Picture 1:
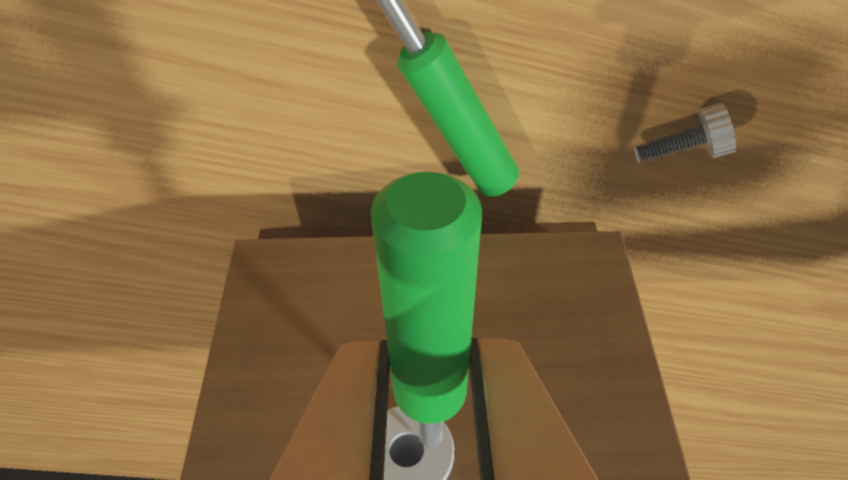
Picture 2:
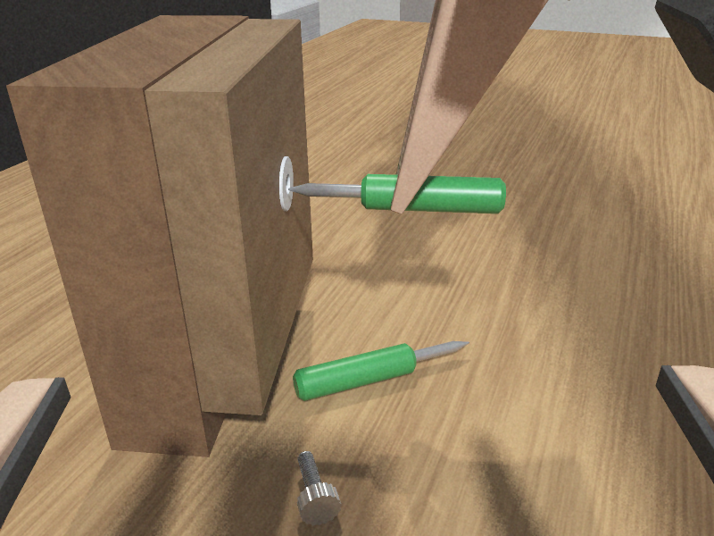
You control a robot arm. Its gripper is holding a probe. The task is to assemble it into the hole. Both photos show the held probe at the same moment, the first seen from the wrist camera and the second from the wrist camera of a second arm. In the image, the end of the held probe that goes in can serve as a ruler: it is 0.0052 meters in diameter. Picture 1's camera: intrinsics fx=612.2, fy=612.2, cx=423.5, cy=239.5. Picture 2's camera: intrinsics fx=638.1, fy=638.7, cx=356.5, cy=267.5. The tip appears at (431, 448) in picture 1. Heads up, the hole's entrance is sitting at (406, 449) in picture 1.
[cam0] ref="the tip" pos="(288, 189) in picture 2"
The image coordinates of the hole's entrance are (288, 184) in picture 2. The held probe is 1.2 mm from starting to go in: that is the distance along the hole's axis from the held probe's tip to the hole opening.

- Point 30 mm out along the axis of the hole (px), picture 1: (400, 392)
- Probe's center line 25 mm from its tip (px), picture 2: (351, 191)
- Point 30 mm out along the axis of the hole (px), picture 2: (363, 186)
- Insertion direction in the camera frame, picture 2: [-0.99, -0.04, 0.09]
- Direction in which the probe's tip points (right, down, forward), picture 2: [-0.99, -0.04, 0.09]
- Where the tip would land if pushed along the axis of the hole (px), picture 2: (285, 189)
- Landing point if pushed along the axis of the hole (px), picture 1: (431, 450)
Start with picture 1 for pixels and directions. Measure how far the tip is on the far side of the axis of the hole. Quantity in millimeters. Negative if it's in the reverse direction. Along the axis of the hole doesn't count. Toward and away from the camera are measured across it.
-1
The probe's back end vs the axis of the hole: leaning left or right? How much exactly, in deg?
0°
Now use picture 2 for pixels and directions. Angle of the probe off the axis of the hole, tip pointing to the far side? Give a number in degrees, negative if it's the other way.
0
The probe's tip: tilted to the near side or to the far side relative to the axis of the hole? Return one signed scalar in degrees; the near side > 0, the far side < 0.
0
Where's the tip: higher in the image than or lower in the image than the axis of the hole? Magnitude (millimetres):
Lower, 2 mm
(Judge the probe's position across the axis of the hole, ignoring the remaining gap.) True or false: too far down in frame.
True
